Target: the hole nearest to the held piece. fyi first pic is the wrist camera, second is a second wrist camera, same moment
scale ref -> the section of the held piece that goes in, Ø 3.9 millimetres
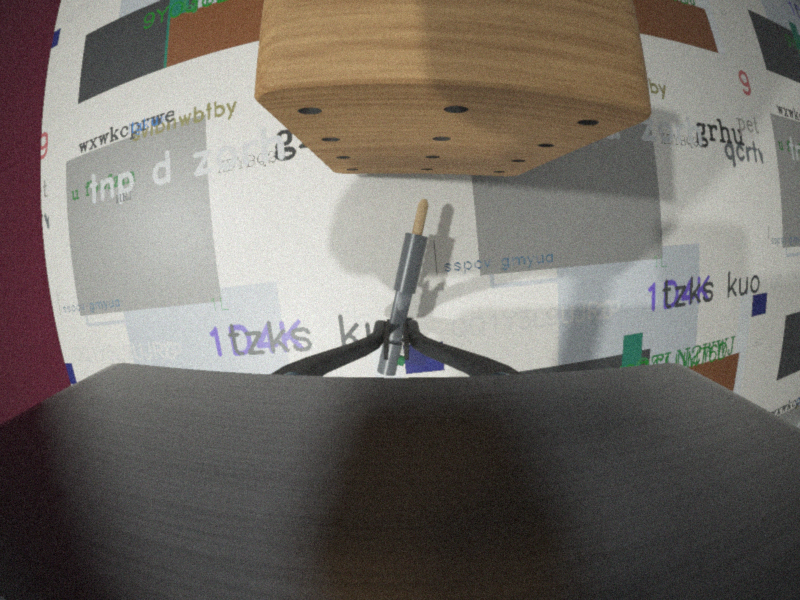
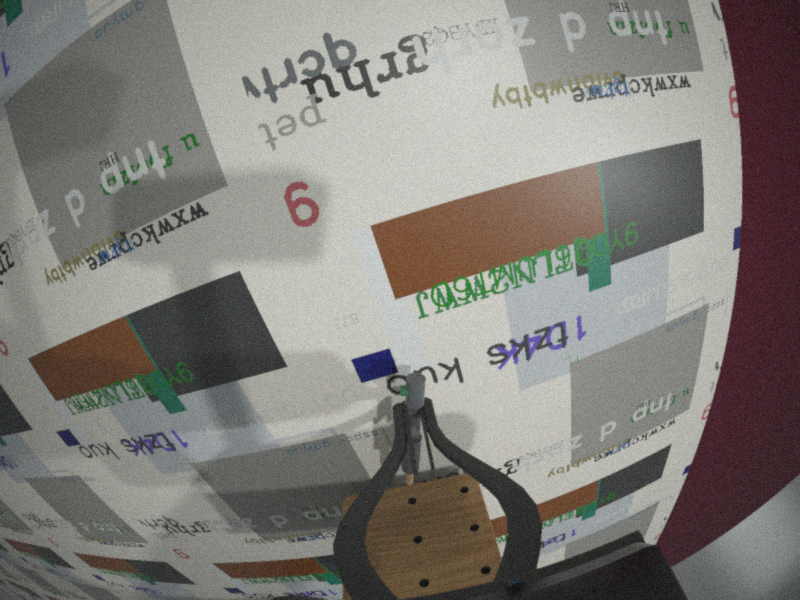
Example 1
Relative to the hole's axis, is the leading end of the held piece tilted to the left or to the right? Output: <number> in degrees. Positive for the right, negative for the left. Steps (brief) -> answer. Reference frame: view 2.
Leading end at (408, 484)
50 mm back along its center line: (413, 411)
If it were straight, that would be at (388, 414)
The difference has a component of 25.4 px to the right
At about 2.43 px/mm, that's 25.4 / 2.43 = 10.5 mm
Its rear end leans asin(10.5 / 50) = 12° that way, so its leading end points to the left
=> -12

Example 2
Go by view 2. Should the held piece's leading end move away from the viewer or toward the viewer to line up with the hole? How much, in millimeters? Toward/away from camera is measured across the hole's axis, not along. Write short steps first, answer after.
View 2: leading end at (408, 484), hole at (412, 500)
View 1: leading end at (424, 199), hole at (426, 169)
Let g be the gap along the axis, d the offset away from view 2's camera, and s the offset to the right in view 2
s ≈ 0.9 mm
In view 2 it looks 8.7 mm out along the axis: 0.57 g + 0.82 d = 8.7
In view 1 it looks 11.0 mm out along the axis: 0.99 g + 0.16 d + 0.01 s = 11.0
Solving: g = 10.6 mm, d = 3.3 mm
=> 3.3 mm toward
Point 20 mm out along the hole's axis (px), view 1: (426, 224)
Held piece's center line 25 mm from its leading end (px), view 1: (410, 264)
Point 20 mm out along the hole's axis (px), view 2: (405, 478)
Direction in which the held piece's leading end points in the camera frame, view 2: [-0.02, 0.91, 0.42]
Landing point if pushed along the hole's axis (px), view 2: (412, 495)
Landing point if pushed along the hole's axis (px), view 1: (424, 170)
